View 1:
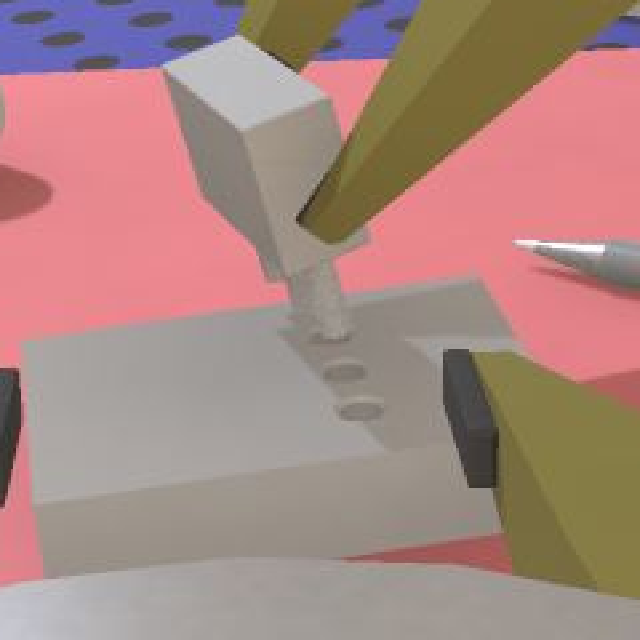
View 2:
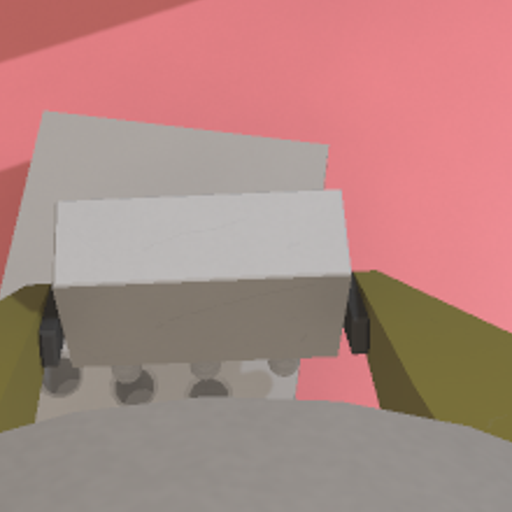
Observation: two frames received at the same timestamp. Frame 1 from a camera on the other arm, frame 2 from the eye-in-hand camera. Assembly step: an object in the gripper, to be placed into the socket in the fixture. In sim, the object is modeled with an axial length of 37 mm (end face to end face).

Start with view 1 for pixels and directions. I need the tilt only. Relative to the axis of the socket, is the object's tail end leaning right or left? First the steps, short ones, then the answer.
Leading end at (307, 301)
30 mm back along its center line: (252, 120)
If it were straight, that would be at (290, 111)
The difference has a component of 38.5 px left
At about 7.05 px/mm, that's 38.5 / 7.05 = 5.5 mm
Its tail end leans asin(5.5 / 30) = 11° that way, so its leading end points right
Final answer: left
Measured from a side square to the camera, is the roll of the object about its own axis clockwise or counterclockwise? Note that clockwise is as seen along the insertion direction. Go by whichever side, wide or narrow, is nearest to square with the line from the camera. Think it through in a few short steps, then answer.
Across its leading end, its midline runs from (294, 307) to (320, 296)
Square to the camera, that would run from (293, 305) to (321, 297)
So it's rolled about 14° counterclockwise
Final answer: counterclockwise
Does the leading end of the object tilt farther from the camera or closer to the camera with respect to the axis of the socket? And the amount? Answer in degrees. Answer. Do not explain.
farther, 2°
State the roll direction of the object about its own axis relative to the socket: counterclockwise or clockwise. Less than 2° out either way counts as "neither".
counterclockwise
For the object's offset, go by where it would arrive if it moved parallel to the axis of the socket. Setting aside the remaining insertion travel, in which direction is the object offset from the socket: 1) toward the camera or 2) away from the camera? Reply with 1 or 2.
2
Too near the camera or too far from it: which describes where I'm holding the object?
Too far from it.
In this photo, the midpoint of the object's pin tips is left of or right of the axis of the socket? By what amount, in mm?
left, 4.6 mm
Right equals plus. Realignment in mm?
4.6 mm
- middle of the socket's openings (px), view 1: (344, 369)
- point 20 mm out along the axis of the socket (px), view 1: (334, 243)
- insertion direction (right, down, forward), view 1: [0.10, 0.90, 0.43]
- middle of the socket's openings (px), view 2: (133, 385)
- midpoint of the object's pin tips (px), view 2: (205, 366)
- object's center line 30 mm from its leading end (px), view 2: (200, 262)
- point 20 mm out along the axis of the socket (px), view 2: (118, 348)
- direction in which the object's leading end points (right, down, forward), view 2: [0.03, 0.53, 0.84]
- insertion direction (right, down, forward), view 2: [0.06, 0.37, 0.93]
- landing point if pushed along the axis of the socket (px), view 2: (207, 377)
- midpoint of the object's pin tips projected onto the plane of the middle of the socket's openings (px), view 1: (310, 339)
